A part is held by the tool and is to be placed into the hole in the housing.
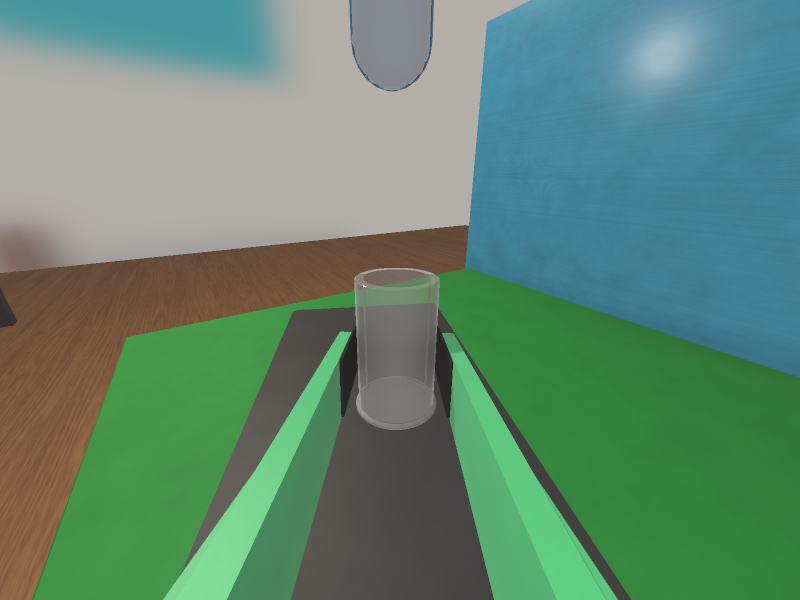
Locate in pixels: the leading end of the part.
(391, 89)
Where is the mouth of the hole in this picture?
(397, 277)
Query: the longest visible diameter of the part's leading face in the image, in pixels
15
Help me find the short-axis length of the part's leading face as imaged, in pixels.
5
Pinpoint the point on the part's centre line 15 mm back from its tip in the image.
(391, 35)
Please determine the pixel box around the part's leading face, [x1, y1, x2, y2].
[384, 86, 399, 91]
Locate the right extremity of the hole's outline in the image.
(430, 277)
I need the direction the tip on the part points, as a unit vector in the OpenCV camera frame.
[0.00, 0.94, 0.34]
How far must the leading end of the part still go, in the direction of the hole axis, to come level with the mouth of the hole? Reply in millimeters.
66.9 mm
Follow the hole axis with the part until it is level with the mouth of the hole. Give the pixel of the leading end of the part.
(391, 276)
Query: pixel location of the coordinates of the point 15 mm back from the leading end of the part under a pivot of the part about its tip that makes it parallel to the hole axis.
(391, 35)
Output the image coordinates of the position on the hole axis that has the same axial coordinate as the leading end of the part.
(398, 87)
